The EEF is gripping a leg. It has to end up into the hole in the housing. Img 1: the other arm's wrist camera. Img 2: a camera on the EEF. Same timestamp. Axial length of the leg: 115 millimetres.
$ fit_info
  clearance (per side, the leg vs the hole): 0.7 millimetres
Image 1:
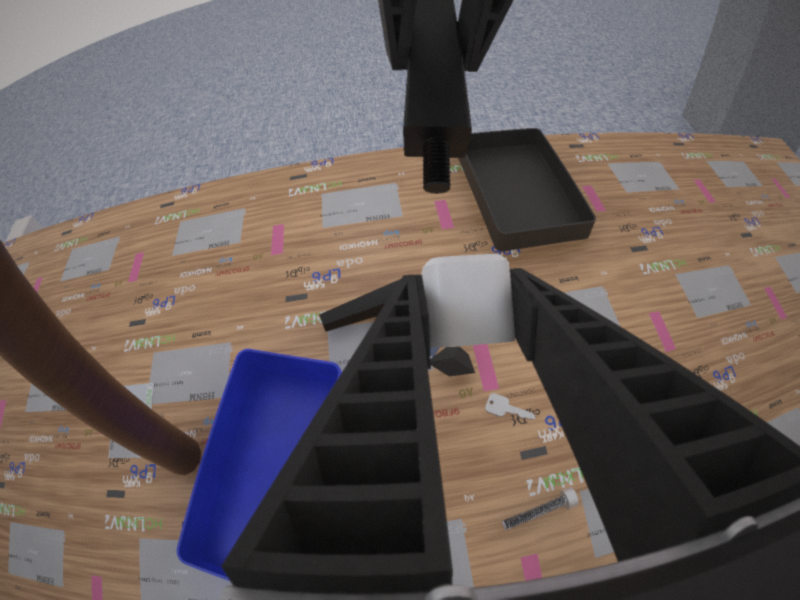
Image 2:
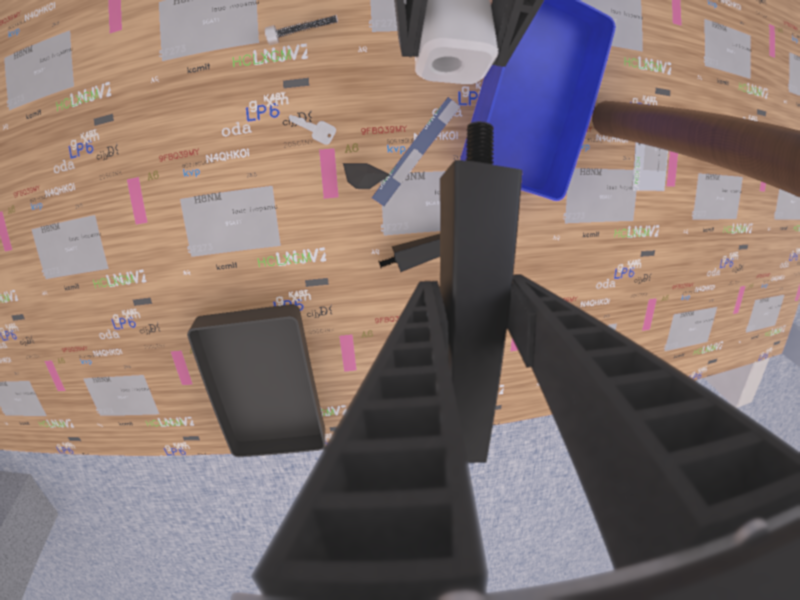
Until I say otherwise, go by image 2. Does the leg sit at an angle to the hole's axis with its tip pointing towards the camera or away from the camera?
Towards
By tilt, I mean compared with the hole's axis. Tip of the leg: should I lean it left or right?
Left.
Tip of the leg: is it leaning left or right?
Right.
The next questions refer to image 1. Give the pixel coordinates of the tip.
[436, 188]
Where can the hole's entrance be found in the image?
[472, 261]
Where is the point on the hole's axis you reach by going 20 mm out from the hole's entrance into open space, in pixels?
[467, 204]
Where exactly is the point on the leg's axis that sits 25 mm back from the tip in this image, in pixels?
[435, 127]
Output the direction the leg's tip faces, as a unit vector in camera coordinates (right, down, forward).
[-0.02, 0.99, -0.14]
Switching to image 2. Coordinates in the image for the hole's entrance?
[447, 66]
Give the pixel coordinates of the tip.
[480, 126]
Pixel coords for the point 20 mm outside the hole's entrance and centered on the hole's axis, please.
[450, 111]
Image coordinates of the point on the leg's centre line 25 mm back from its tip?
[478, 192]
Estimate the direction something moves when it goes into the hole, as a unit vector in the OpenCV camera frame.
[-0.02, -1.00, 0.07]
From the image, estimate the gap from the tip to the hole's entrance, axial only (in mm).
25.9
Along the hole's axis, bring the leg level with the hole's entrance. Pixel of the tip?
[474, 66]
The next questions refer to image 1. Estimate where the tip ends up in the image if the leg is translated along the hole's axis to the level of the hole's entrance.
[443, 262]
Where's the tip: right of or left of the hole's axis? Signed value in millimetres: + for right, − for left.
-10.0
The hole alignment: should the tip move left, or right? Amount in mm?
10.0 mm right
